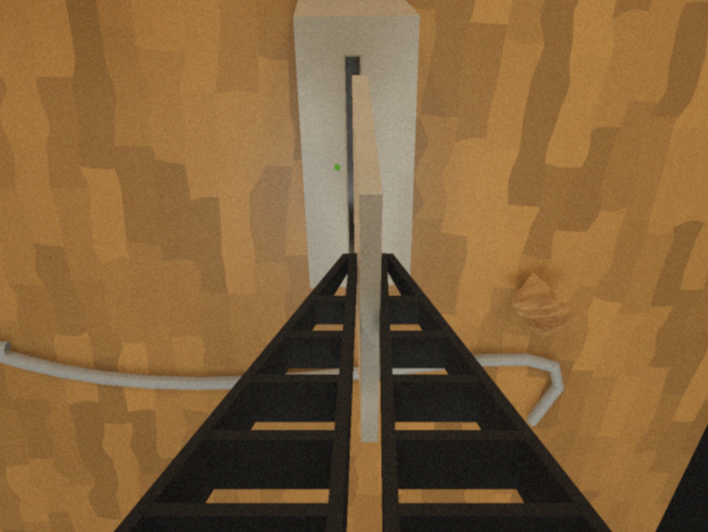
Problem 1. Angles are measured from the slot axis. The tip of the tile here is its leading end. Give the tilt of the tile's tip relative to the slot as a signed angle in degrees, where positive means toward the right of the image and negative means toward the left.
+2°
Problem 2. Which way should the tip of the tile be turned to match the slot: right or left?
Left
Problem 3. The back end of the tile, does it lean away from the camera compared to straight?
Yes
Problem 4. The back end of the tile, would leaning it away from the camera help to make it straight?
No
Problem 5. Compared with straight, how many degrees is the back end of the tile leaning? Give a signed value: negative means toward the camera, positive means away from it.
+6°
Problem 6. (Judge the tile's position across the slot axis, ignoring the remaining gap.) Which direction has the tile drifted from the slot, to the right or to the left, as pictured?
It has drifted to the right.
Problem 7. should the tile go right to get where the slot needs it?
no
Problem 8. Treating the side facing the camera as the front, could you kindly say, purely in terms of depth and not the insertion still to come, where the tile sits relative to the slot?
In front of it
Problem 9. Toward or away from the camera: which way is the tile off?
Toward the camera
